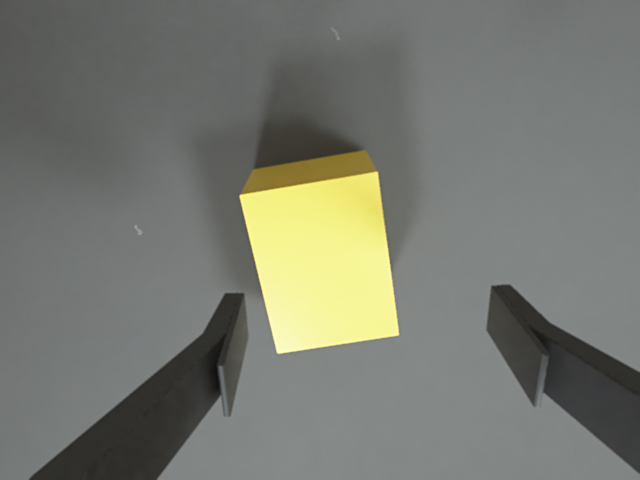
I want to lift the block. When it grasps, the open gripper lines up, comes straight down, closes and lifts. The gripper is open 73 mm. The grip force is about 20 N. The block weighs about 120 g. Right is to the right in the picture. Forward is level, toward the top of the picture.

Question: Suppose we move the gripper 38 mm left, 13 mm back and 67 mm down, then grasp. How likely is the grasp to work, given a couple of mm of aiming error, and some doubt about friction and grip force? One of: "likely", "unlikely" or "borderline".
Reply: unlikely

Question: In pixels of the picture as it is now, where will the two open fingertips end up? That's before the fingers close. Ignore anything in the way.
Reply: [182, 264] and [348, 259]

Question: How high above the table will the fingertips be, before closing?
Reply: 12 mm

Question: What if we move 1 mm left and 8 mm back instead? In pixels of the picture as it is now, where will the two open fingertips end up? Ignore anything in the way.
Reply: [243, 337] and [480, 329]

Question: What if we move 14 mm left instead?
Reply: [200, 315] and [442, 308]

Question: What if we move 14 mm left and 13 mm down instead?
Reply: [209, 294] and [432, 287]

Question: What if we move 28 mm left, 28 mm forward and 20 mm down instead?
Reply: [161, 207] and [390, 200]

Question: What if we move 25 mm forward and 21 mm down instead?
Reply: [250, 214] and [476, 207]

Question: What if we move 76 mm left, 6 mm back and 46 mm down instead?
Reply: [70, 270] and [254, 264]
